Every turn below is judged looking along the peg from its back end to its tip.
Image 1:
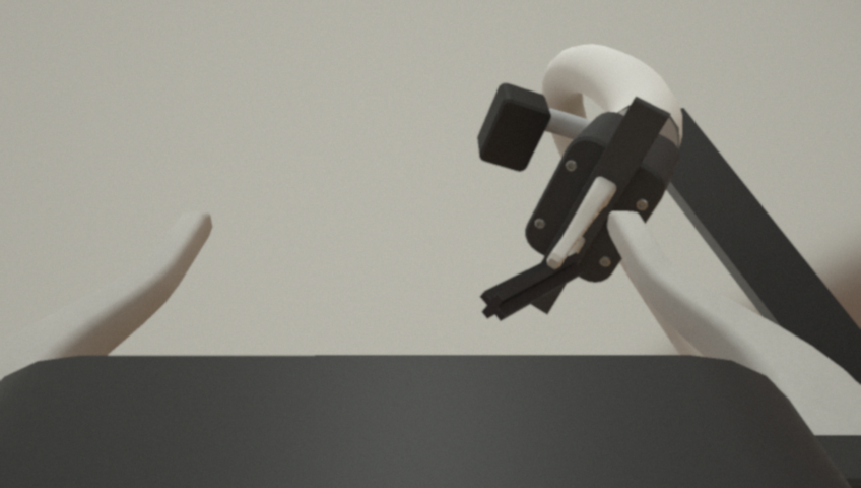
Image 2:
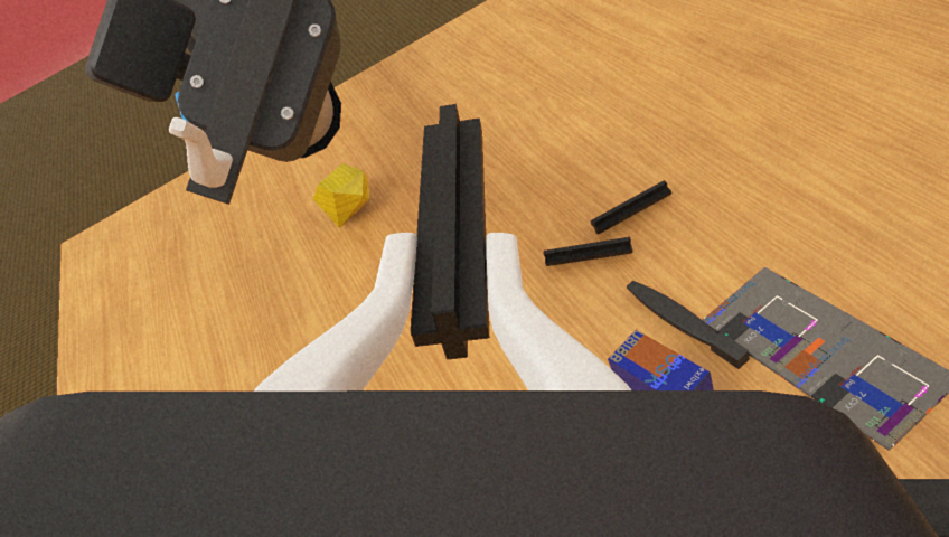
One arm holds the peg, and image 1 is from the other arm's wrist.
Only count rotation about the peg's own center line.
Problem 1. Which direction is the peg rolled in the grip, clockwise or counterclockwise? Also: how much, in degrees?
Counterclockwise, 9.6°
